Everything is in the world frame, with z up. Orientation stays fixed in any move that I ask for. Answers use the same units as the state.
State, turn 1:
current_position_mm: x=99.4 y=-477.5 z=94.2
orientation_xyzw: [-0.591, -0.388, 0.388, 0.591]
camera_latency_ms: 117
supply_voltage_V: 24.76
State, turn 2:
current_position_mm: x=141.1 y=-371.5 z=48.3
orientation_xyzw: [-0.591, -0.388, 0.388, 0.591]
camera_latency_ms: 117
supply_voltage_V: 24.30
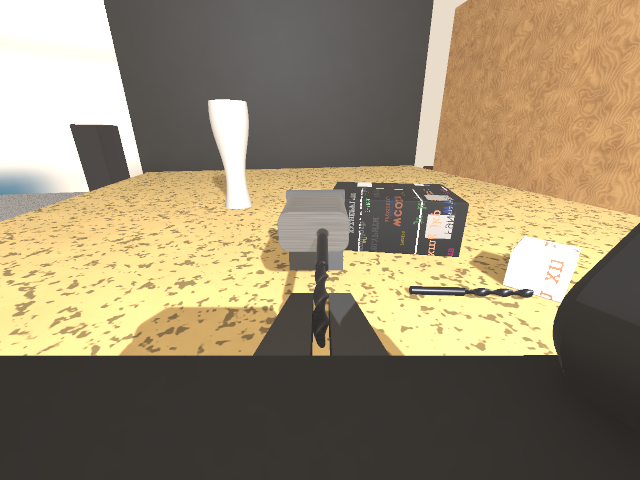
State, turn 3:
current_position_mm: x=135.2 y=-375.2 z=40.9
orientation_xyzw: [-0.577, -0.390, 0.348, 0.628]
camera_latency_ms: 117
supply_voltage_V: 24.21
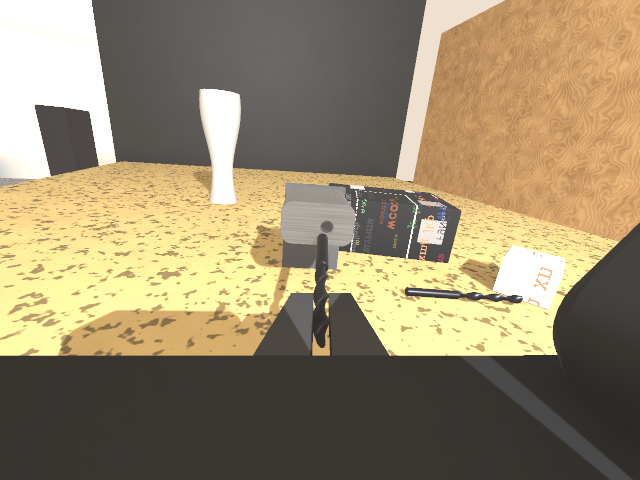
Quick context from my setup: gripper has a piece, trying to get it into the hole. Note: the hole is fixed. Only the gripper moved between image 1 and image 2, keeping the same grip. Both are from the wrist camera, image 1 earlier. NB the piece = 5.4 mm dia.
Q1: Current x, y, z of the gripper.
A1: x=135.2 y=-375.2 z=40.9

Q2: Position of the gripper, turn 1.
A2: x=99.4 y=-477.5 z=94.2
